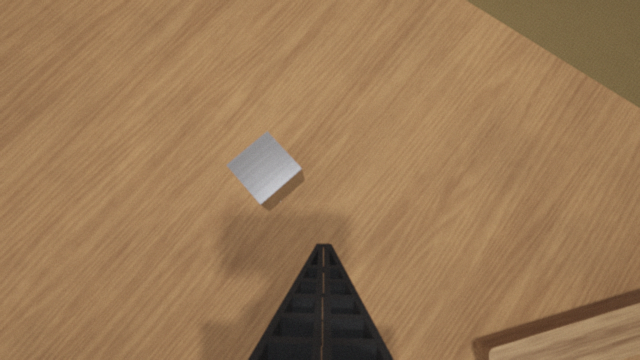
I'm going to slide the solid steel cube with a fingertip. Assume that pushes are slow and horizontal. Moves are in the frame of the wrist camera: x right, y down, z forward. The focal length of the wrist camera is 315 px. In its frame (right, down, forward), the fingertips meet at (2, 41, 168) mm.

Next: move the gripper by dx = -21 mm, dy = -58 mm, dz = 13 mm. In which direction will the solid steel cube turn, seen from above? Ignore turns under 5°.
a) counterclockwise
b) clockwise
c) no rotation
a
